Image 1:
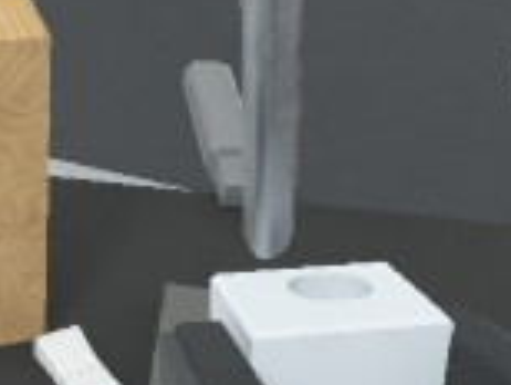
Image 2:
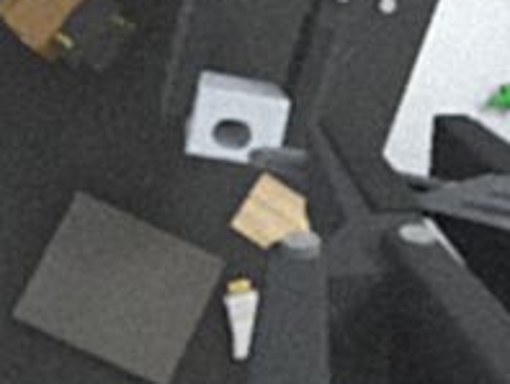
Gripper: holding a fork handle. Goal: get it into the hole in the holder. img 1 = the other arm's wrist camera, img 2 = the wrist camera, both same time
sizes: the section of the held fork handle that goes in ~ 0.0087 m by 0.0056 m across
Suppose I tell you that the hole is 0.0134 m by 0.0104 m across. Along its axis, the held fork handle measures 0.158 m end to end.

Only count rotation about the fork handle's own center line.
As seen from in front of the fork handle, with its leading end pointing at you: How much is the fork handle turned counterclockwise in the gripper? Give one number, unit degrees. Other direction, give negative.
-12
